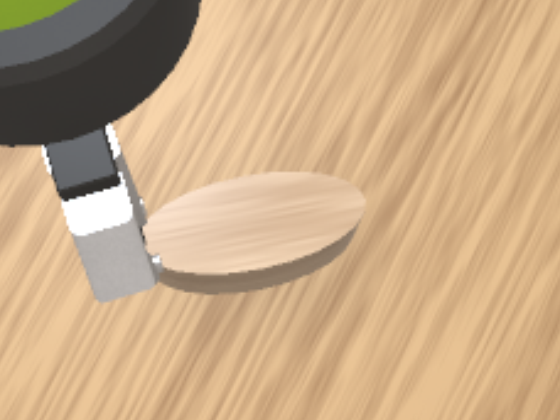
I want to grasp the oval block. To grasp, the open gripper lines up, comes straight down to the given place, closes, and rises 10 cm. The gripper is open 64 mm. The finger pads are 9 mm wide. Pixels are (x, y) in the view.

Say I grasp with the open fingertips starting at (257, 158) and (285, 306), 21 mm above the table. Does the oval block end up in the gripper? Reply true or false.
true
